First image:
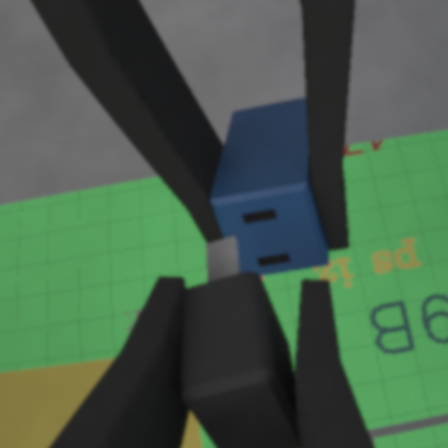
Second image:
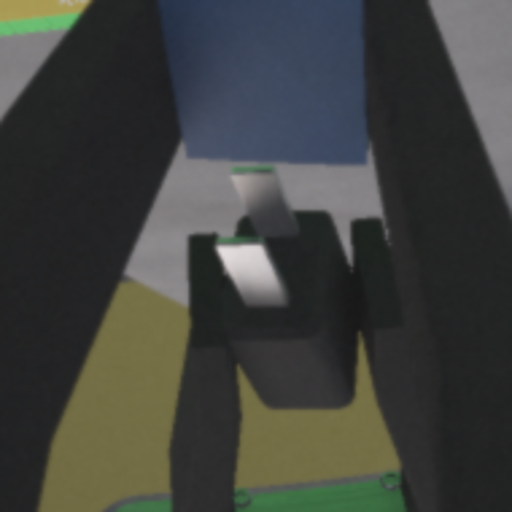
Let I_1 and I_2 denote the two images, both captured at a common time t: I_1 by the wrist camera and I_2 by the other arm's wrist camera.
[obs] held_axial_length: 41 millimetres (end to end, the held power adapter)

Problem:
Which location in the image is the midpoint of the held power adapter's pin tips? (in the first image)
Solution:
[231, 263]
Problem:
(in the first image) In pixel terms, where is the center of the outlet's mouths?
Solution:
[266, 238]
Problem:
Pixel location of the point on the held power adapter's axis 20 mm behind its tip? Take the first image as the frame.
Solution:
[238, 334]
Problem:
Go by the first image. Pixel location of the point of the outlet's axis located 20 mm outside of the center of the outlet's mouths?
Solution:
[260, 298]
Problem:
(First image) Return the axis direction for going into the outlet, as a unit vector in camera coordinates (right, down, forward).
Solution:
[-0.03, -0.57, 0.82]
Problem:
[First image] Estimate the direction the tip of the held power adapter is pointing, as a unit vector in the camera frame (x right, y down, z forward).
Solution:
[-0.20, -0.59, 0.78]
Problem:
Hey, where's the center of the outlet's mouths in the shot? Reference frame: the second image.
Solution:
[279, 102]
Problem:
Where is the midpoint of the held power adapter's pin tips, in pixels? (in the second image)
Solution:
[245, 203]
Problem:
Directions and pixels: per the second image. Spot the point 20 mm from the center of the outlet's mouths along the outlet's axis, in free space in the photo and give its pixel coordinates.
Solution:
[290, 203]
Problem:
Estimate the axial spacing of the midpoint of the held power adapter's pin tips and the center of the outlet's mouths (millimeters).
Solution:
14.2 mm
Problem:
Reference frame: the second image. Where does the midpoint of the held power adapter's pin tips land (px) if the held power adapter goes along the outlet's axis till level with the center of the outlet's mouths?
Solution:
[234, 129]
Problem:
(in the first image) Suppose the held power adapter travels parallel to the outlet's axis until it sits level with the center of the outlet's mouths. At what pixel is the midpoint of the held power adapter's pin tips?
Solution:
[238, 223]
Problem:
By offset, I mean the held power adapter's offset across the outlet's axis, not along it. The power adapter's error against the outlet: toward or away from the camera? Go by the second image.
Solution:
Toward
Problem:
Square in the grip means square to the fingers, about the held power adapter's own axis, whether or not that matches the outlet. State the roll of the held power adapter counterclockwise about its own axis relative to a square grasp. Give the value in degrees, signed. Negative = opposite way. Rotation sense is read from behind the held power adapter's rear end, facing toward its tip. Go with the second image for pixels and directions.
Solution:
12.9
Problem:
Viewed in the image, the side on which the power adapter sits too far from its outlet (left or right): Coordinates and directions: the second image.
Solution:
Left
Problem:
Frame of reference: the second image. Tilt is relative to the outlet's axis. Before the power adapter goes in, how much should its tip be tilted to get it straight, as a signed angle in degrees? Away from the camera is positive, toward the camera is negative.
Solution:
+1.6°
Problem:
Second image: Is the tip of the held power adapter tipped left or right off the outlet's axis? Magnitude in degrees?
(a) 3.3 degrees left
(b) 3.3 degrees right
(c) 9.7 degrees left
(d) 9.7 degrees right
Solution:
c
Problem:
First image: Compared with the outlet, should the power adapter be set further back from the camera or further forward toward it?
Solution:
Further back
